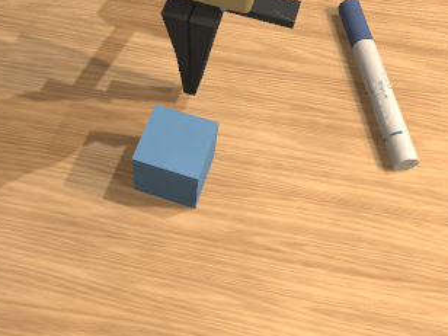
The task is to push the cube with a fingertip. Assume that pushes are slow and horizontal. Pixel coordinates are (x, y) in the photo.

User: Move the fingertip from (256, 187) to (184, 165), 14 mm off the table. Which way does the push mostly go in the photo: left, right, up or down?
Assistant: left

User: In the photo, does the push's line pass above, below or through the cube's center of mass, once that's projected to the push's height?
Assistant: Through it

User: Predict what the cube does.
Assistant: It slides along with almost no turn.
